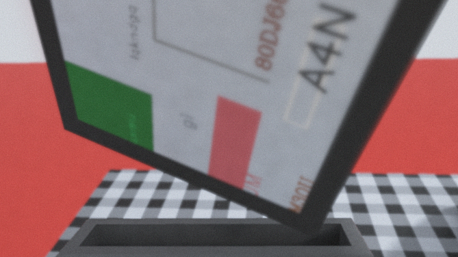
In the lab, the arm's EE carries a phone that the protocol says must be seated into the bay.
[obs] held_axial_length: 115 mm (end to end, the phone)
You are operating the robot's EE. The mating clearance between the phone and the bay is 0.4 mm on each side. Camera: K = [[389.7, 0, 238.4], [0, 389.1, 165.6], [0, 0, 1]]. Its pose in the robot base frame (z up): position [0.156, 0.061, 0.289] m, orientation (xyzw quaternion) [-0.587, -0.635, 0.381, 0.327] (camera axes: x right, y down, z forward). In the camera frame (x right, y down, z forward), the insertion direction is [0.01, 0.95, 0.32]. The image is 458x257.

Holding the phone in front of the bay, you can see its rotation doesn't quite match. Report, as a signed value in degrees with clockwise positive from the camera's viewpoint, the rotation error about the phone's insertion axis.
+19.7 degrees

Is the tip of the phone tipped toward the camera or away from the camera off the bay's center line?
away

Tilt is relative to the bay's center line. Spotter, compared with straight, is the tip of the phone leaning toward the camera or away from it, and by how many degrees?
Away from the camera, 30.8°

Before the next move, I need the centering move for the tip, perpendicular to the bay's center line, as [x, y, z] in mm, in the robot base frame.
[-0.2, 3.6, 0.0]

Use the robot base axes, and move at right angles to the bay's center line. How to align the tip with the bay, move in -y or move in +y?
+y

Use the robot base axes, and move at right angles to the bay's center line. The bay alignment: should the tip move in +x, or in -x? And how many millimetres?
0 mm

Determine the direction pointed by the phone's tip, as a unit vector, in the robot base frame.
[-0.31, -0.20, -0.93]
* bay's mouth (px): (215, 234)
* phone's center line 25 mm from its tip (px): (203, 37)
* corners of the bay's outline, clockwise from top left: (96, 224), (340, 223), (351, 246), (78, 246)
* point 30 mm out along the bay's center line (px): (209, 64)
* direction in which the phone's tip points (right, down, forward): [-0.14, 0.65, 0.75]
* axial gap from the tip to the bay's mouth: 13 mm
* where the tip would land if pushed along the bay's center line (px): (196, 234)
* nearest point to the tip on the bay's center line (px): (213, 168)
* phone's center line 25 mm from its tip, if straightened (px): (184, 12)
